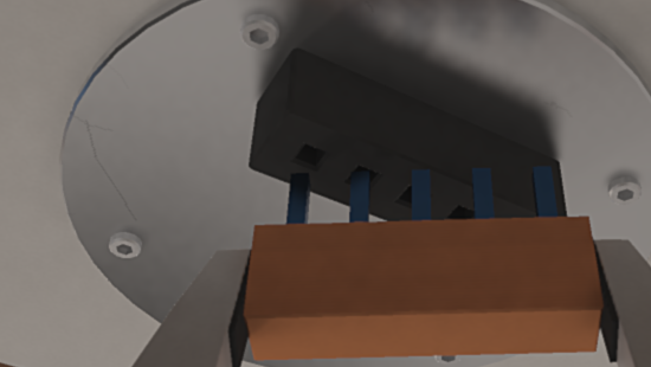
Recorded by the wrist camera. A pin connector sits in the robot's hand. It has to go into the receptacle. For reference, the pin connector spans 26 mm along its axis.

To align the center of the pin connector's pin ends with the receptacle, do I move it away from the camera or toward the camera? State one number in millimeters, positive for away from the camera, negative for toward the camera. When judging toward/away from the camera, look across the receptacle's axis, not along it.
7
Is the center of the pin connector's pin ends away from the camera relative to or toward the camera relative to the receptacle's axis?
toward
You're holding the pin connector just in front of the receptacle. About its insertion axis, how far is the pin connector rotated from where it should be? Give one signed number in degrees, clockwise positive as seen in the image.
-33°
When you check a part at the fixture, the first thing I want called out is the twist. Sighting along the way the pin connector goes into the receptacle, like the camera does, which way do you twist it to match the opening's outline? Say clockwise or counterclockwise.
clockwise
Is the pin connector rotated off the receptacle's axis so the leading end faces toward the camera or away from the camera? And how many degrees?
0°
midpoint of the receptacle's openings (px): (413, 198)
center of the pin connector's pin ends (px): (420, 175)
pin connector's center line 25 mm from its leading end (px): (423, 331)
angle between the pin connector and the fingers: 22°
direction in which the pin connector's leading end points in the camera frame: [-0.01, -0.72, 0.69]
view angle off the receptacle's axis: 48°
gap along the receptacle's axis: 2 mm
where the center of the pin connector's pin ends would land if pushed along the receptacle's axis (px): (420, 164)
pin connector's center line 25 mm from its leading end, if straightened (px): (423, 331)
